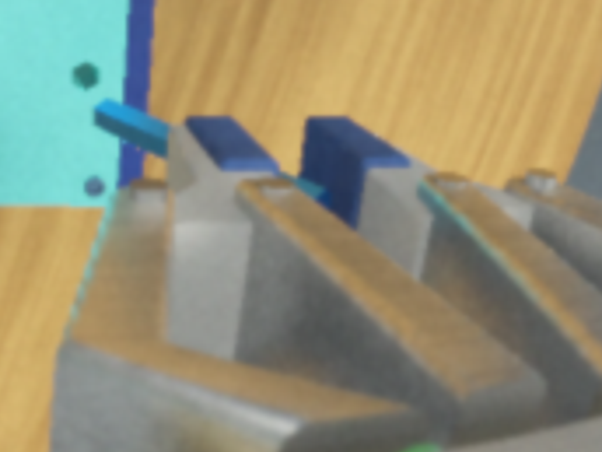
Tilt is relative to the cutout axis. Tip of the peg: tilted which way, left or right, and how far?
26.6° to the left
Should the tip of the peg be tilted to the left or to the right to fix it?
The tip should be tilted to the right.
